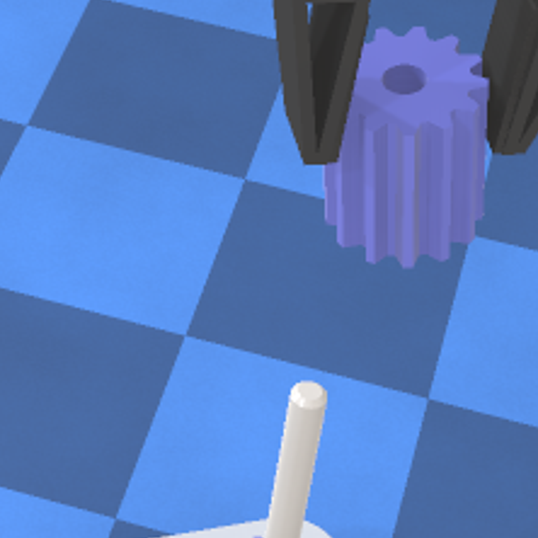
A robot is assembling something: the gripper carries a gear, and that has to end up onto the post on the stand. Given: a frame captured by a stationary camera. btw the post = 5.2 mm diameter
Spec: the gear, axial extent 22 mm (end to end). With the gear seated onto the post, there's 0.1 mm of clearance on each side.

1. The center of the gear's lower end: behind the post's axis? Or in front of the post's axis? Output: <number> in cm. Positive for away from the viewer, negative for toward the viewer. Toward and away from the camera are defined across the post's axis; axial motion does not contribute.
-0.21

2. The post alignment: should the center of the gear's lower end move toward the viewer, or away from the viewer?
Away

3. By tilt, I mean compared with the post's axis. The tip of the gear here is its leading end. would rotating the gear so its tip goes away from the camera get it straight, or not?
no

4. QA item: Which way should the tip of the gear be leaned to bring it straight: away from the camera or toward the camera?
The tip should be leaned 3° toward the camera.

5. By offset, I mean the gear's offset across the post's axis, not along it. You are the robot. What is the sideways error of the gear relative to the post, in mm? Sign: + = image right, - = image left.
+7.5 mm

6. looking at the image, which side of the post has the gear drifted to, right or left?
right
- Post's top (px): [309, 390]
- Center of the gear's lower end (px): [403, 211]
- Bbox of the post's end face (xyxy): [297, 381, 322, 400]
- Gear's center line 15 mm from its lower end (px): [404, 124]
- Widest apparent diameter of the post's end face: 25 px
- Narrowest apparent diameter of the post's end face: 18 px
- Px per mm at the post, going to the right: 7.2
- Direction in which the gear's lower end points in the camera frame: [0.09, 0.72, 0.69]
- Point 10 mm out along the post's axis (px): [319, 341]
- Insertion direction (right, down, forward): [-0.06, 0.73, 0.68]
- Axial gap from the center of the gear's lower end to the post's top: 3.83 cm
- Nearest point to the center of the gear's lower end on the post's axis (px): [347, 189]
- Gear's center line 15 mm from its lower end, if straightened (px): [422, 122]
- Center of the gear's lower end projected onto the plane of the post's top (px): [360, 412]
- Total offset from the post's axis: 0.78 cm
